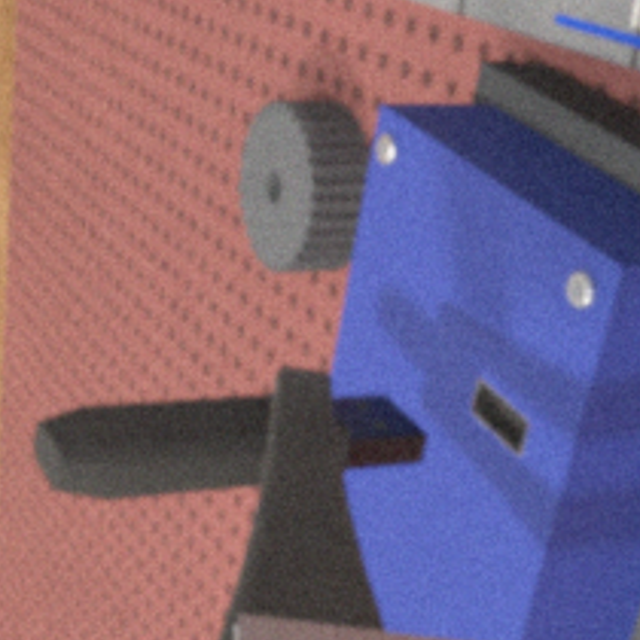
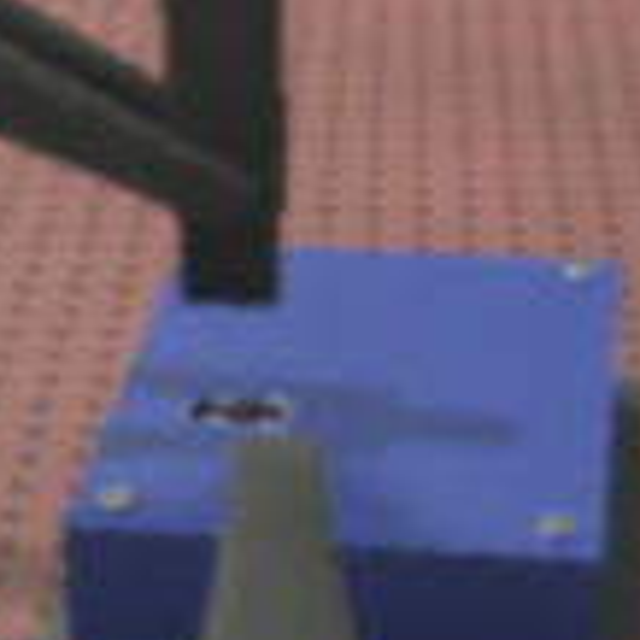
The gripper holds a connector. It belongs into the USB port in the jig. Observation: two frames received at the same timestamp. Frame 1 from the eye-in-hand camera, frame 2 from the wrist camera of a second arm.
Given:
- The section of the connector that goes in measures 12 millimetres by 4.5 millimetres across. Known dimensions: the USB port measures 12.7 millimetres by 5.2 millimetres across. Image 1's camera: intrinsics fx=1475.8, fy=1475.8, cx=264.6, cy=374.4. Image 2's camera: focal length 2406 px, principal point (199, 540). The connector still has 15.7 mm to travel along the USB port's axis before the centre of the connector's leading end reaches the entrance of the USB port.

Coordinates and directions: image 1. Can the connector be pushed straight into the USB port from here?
Yes. It's lined up and straight, so guide it straight in.
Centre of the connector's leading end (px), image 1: (404, 427)
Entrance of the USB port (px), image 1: (499, 417)
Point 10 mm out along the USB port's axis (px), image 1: (439, 423)
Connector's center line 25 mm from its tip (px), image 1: (236, 441)
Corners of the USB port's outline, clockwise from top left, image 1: (479, 379), (528, 423), (520, 455), (472, 411)
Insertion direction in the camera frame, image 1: [0.90, -0.07, 0.43]
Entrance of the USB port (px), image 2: (236, 412)
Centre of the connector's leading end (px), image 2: (231, 299)
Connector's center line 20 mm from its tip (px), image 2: (226, 148)
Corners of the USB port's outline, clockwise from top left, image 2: (191, 399), (289, 405), (283, 424), (184, 419)
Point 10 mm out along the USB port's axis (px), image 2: (235, 341)
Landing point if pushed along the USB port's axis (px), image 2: (234, 411)
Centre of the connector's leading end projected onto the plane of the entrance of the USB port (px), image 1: (500, 418)
